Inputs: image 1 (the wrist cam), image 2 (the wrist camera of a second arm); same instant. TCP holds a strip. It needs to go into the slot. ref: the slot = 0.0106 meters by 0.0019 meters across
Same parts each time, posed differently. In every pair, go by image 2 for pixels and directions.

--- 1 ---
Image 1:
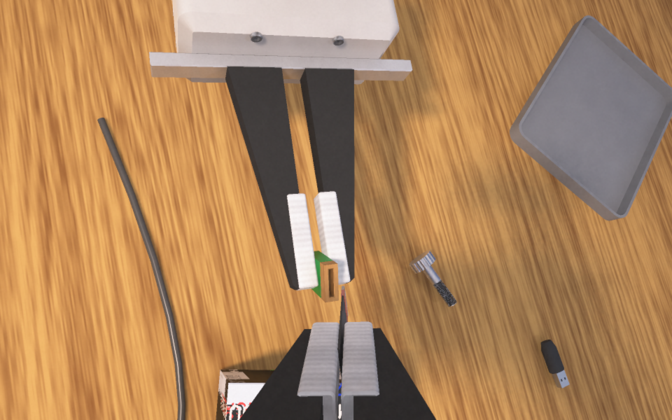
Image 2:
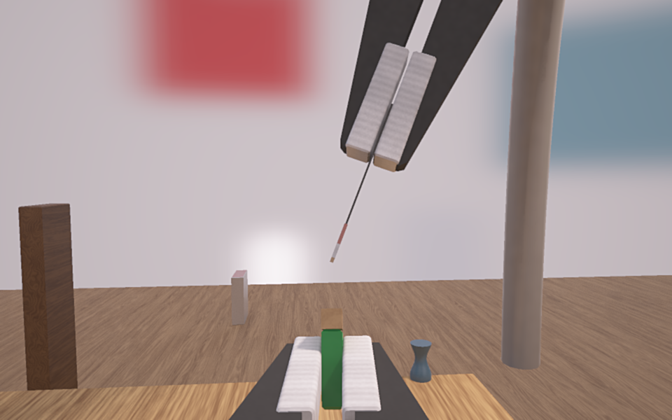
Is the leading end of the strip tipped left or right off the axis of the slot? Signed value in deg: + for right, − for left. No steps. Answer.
-22
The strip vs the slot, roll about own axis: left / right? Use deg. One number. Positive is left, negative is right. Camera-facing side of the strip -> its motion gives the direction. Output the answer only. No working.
-6
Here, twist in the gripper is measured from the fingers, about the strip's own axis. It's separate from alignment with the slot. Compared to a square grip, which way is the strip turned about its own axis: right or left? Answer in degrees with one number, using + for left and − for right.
-6
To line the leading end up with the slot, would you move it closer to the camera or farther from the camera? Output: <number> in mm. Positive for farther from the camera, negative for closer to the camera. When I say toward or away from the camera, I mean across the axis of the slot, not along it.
-1.9
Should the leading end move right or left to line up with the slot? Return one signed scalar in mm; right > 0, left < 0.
-0.1
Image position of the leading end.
(332, 259)

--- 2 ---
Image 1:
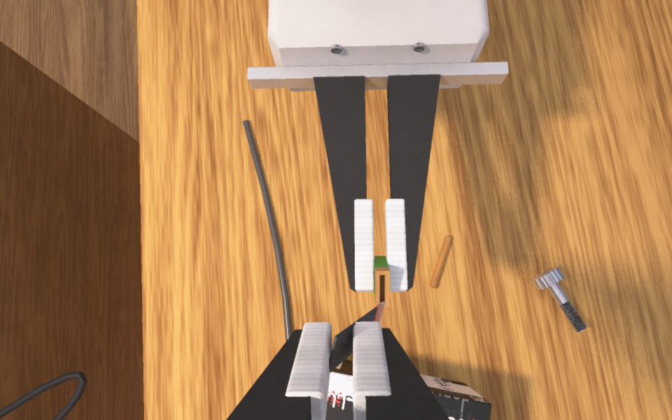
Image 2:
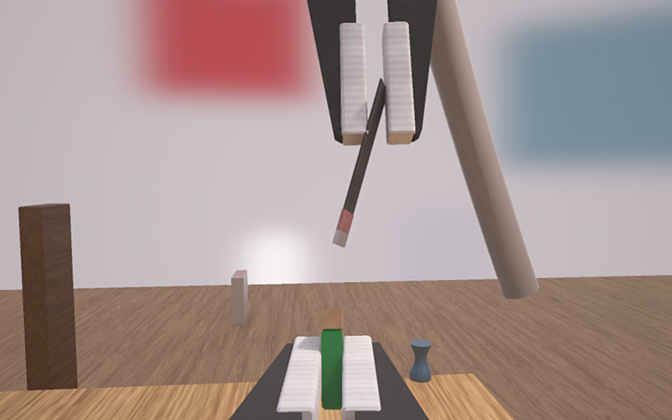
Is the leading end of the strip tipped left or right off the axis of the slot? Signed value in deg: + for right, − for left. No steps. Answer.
-17
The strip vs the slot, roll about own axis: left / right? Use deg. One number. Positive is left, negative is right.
14
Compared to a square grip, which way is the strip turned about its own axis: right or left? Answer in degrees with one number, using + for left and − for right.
16
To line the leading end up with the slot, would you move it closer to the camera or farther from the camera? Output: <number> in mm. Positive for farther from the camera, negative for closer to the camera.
-3.3
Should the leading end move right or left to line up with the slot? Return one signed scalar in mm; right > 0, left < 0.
-2.0
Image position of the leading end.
(338, 245)

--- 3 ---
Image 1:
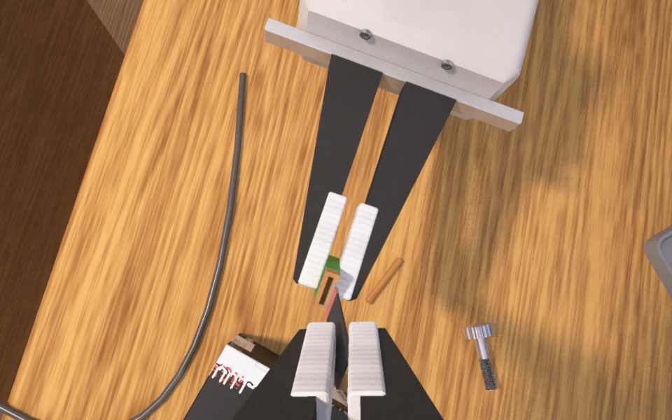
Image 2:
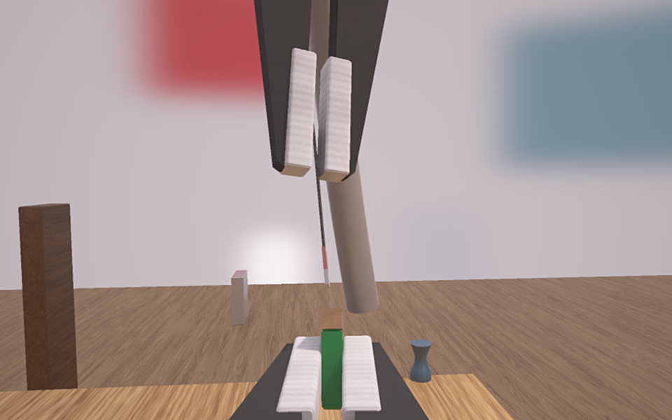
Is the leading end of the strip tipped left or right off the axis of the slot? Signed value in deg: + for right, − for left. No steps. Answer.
5
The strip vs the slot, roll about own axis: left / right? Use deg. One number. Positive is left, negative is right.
0
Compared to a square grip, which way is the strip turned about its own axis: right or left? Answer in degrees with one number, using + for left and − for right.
22
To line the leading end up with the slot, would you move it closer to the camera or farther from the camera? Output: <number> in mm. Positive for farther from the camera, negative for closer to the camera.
1.0
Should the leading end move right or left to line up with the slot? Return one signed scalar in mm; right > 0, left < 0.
1.2
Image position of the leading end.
(327, 286)
